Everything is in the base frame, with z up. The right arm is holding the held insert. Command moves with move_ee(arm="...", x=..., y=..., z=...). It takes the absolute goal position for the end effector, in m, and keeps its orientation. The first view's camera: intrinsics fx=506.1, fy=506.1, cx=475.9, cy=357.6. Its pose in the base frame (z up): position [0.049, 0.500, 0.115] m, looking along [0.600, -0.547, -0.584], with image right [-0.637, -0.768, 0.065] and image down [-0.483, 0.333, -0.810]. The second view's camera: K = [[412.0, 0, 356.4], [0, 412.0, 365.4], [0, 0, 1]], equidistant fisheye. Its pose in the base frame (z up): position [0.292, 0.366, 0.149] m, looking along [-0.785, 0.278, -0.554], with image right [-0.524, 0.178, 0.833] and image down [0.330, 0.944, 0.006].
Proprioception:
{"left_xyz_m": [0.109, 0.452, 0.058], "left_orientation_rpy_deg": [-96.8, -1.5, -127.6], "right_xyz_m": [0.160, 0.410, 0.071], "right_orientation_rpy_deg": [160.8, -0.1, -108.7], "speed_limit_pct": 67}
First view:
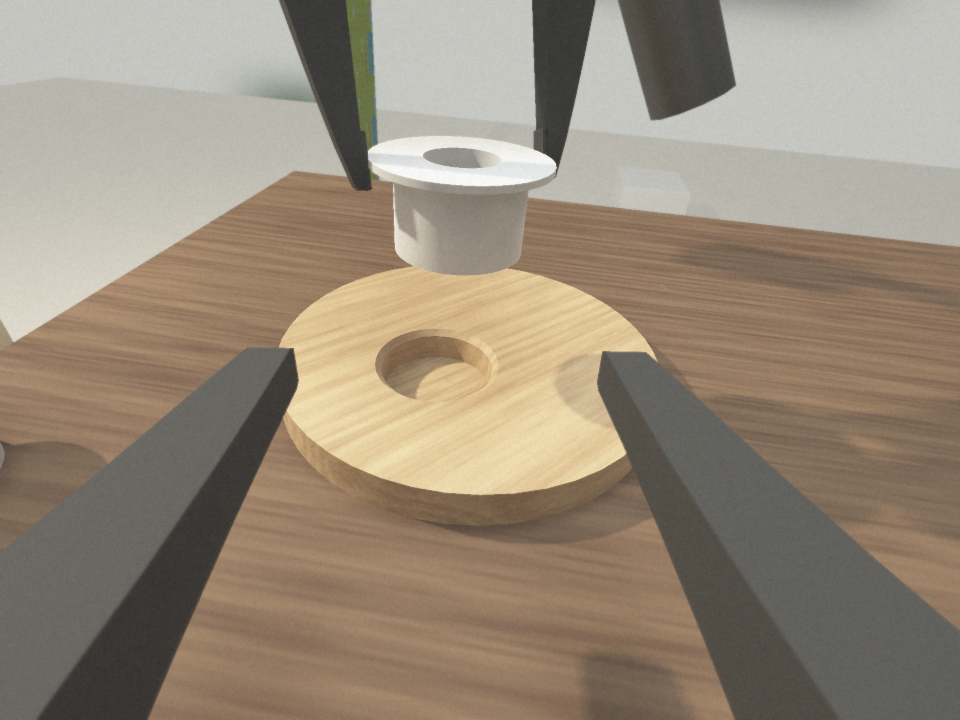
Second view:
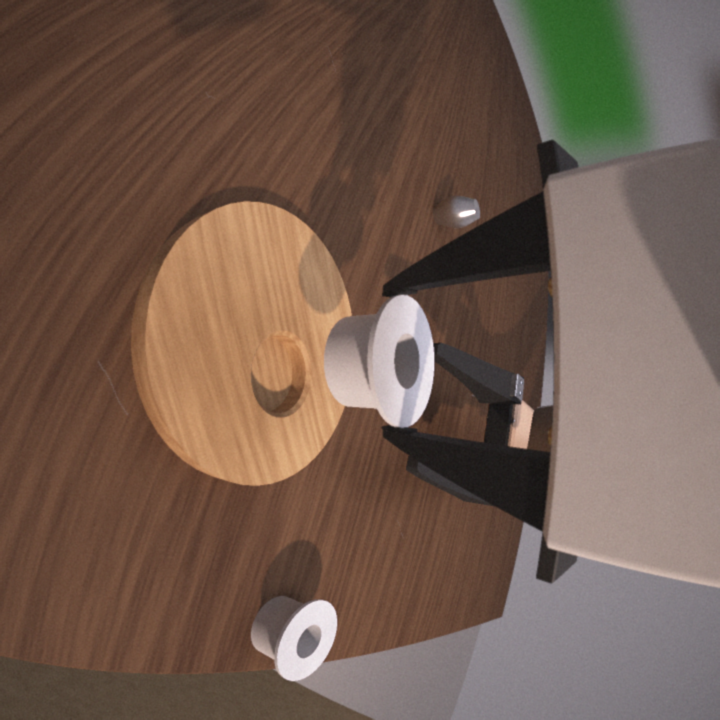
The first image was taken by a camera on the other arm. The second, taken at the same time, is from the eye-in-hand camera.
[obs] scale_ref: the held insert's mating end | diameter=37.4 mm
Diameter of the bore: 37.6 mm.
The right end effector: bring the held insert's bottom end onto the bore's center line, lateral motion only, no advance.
move_ee(arm="right", x=0.161, y=0.416, z=0.071)
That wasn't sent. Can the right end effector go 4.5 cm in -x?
move_ee(arm="right", x=0.115, y=0.410, z=0.071)
